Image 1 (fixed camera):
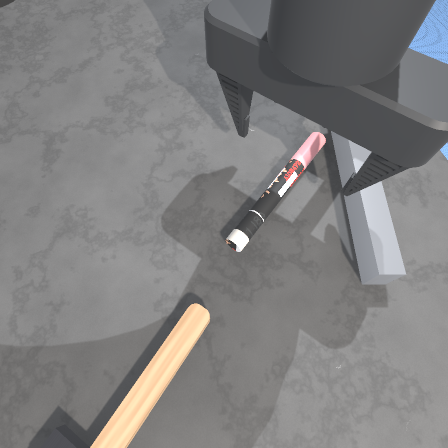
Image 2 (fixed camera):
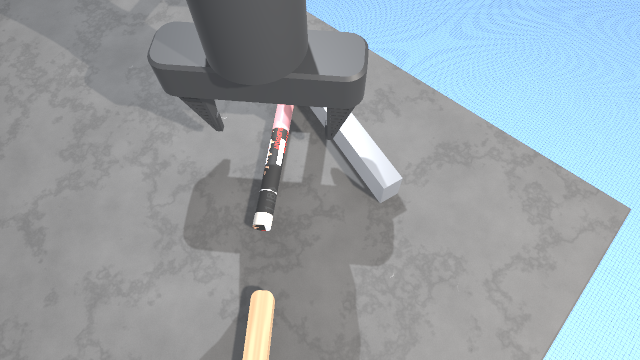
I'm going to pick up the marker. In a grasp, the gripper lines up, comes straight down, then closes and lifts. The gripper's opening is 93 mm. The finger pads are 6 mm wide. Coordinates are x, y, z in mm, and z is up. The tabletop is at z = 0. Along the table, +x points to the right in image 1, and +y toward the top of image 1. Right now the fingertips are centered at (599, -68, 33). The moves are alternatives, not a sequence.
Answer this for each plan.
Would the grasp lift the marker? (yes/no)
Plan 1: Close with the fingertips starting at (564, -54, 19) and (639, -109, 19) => no
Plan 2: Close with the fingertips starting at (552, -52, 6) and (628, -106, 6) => yes
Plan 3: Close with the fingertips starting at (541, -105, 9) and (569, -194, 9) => no
